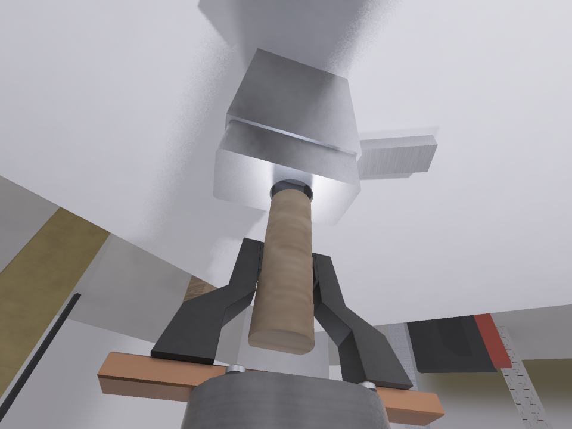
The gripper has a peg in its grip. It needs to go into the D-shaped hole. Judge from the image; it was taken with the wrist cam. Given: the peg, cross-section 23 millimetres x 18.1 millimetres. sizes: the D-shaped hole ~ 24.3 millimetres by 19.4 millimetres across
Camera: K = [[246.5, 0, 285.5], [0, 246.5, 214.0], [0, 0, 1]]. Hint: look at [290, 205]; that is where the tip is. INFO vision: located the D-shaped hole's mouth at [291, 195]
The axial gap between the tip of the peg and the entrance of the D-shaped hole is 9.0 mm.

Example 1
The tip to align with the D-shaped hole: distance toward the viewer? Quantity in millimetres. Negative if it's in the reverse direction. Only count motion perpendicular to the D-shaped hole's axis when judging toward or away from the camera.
-1.2
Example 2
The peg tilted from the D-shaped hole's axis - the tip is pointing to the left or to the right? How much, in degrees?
left, 0.8°
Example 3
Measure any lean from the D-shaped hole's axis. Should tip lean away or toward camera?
toward
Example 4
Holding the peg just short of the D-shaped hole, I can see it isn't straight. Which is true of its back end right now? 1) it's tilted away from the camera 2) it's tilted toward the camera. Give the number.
2
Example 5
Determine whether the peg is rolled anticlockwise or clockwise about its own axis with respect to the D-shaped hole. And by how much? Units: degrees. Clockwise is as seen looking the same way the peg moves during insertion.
clockwise, 0.9°
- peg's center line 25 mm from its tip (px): [288, 237]
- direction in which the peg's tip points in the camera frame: [0.06, -0.66, 0.75]
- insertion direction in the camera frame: [0.08, -0.76, 0.64]
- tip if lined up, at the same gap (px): [290, 206]
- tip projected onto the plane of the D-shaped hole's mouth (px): [291, 194]
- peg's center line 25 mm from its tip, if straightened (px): [287, 241]
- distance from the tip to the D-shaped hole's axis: 1.2 mm
